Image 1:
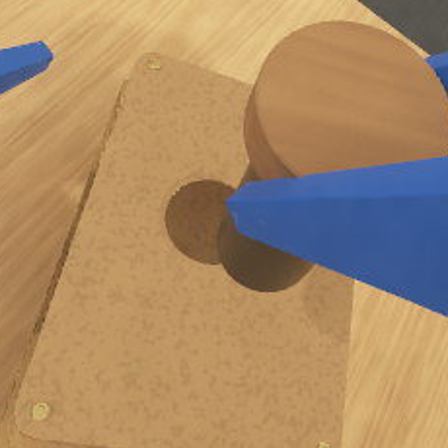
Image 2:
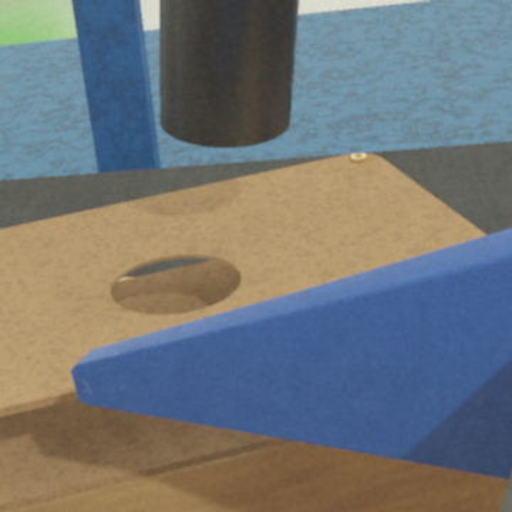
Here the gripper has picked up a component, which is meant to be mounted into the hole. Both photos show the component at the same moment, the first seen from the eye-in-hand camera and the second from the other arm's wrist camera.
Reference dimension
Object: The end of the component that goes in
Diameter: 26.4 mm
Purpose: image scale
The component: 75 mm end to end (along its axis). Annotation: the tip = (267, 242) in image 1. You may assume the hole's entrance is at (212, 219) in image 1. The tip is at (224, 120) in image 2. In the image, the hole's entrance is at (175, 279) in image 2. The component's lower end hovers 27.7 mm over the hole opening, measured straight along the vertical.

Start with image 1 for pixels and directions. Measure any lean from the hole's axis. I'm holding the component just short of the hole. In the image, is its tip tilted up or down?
Up
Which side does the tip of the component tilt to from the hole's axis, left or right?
right
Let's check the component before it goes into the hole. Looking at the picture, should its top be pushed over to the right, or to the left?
Right
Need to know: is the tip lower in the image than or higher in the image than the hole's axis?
lower
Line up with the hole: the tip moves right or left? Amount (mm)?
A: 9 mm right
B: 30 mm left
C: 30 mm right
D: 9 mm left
D
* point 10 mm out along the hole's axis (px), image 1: (222, 205)
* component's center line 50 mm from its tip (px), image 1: (321, 163)
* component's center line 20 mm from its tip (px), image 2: (228, 20)
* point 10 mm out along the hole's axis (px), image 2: (169, 235)
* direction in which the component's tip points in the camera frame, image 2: [0.03, 0.78, 0.63]
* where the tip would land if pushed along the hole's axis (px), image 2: (235, 245)
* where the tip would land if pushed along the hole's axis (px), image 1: (234, 278)
